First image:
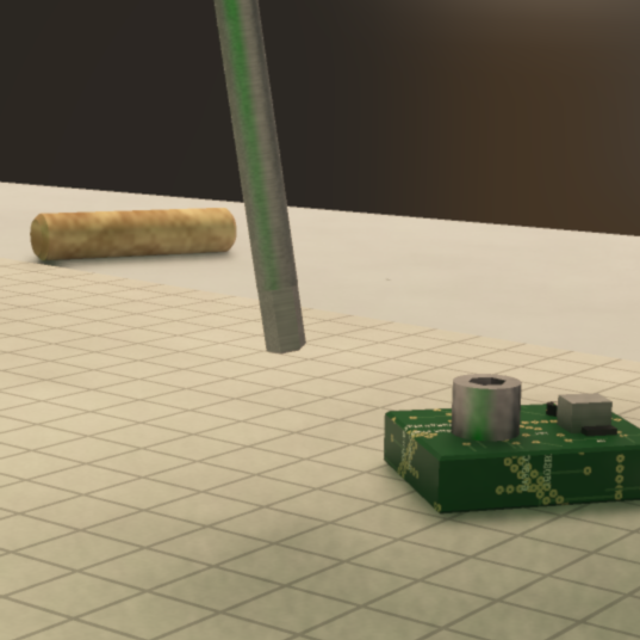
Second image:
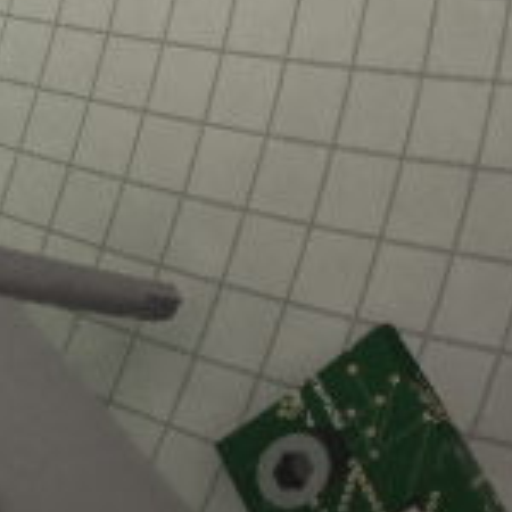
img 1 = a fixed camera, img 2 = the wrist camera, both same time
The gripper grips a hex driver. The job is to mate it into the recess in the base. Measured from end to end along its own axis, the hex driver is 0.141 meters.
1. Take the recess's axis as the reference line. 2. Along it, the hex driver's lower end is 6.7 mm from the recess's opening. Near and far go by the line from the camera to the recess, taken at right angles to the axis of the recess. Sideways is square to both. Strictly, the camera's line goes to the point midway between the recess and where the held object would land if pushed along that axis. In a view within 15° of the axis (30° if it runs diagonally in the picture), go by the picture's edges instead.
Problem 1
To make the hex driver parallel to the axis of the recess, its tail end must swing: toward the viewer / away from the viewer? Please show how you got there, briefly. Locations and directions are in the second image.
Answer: Leading end at [165, 303]
30 mm back along its center line: [45, 281]
If it were straight, that would be at [55, 311]
The difference has a component of 8.9 px away from the viewer
At about 6.6 px/mm, that's 8.9 / 6.6 = 1.3 mm
Its tail end leans asin(1.3 / 30) = 2° that way, so its leading end points toward the viewer
Final answer: toward
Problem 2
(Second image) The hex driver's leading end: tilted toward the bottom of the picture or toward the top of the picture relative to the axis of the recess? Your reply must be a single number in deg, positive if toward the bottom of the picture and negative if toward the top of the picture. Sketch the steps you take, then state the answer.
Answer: Leading end at [165, 303]
30 mm back along its center line: [45, 281]
If it were straight, that would be at [55, 311]
The difference has a component of 32.6 px toward the top of the picture
At about 7.3 px/mm, that's 32.6 / 7.3 = 4.5 mm
Its tail end leans asin(4.5 / 30) = 9° that way, so its leading end points toward the bottom of the picture
Final answer: 9
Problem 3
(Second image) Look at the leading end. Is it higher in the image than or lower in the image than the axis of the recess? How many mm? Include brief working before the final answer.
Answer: Leading end at [165, 303], recess at [292, 471]
Gap along the axis ≈ 6.7 mm
Pushed straight in, it lands at [185, 301]
Its miss has a component of 194.3 px toward the top of the picture
Scale that way ≈ 6.37 px/mm
Offset = 194.3 / 6.37 = 30.5 mm
Final answer: higher, 30.5 mm
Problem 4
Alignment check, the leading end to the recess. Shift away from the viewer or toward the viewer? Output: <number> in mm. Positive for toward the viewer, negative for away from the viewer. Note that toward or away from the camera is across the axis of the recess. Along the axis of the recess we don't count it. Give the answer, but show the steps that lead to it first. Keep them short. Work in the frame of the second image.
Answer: The second image: leading end at [165, 303], recess at [292, 471]
The first image: leading end at [286, 349], recess at [487, 381]
Let g be the gap along the axis, d the offset away from the second image's camera, and s the offset downward in the second image
s ≈ -30.5 mm
In the second image it looks 9.0 mm out along the axis: 0.39 g + 0.9 d + 0.2 s = 9.0
In the first image it looks 3.7 mm out along the axis: 0.98 g - 0.22 d - 0.01 s = 3.7
Solving: g = 6.6 mm, d = 13.9 mm
Final answer: 13.9
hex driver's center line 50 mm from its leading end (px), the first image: [238, 19]
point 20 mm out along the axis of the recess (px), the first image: [492, 259]
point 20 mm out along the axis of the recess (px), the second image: [234, 497]
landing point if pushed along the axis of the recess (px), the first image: [286, 392]
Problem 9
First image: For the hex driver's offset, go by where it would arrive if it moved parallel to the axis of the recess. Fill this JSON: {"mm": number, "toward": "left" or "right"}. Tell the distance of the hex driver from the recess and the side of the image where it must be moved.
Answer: {"mm": 31.6, "toward": "right"}
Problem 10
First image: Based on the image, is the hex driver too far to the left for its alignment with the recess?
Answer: Yes
